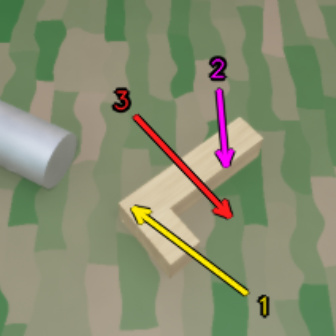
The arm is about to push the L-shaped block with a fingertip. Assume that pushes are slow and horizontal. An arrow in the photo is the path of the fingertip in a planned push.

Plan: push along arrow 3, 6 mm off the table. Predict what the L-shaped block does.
It slides, and turns clockwise by about 45° (seen from above).
